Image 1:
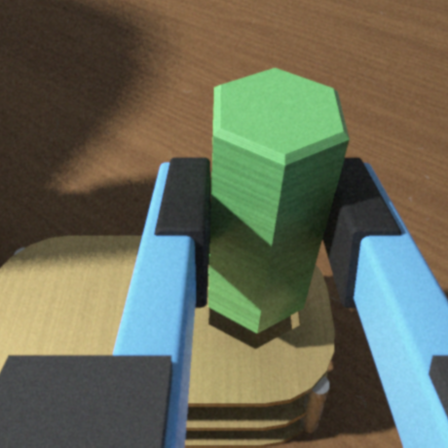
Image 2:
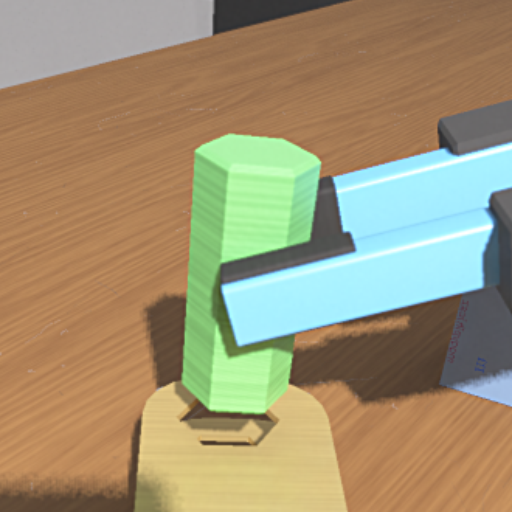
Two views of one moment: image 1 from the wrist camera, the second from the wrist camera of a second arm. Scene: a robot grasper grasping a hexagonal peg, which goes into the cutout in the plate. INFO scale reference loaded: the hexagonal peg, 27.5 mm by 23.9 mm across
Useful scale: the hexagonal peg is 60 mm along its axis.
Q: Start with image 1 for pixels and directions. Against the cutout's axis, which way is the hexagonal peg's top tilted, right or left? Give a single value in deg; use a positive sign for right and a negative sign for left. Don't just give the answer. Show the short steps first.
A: Lower end at [254, 286]
50 mm back along its center line: [274, 145]
If it were straight, that would be at [264, 139]
The difference has a component of 10.5 px right
At about 5.12 px/mm, that's 10.5 / 5.12 = 2.1 mm
Its top leans asin(2.1 / 50) = 2° that way, so its lower end points left
=> 2
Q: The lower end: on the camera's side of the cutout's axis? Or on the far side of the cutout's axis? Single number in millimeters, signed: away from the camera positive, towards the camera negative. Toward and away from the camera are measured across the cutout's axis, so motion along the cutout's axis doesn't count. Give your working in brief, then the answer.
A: Image 1: lower end at [254, 286], cutout at [253, 301]
Image 2: lower end at [234, 390], cutout at [228, 418]
Let g be the gap along the axis, d the offset away from image 1's camera, and s the offset to the right in image 1
s ≈ 0.0 mm
In image 1 it looks 3.8 mm out along the axis: 0.54 g + 0.84 d = 3.8
In image 2 it looks 7.3 mm out along the axis: 0.82 g + 0.02 d + 0.57 s = 7.3
Solving: g = 8.9 mm, d = -1.2 mm
=> -1.2
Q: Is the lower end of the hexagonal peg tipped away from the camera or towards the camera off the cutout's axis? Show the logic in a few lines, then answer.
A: Lower end at [254, 286]
50 mm back along its center line: [274, 145]
If it were straight, that would be at [264, 139]
The difference has a component of 5.4 px towards the camera
At about 3.31 px/mm, that's 5.4 / 3.31 = 1.6 mm
Its top leans asin(1.6 / 50) = 2° that way, so its lower end points away from the camera
=> Away
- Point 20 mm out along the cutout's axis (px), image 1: [256, 256]
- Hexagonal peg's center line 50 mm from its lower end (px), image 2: [254, 195]
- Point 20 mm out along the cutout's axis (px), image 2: [232, 353]
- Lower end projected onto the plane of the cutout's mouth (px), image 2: [232, 418]
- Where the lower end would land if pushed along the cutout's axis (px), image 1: [253, 305]
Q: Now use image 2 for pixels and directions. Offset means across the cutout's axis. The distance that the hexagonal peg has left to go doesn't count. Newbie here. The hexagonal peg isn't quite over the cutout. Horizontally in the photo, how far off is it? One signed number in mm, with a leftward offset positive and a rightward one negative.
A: -1.2 mm
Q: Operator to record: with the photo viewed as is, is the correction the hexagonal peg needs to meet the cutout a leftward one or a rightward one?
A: Leftward
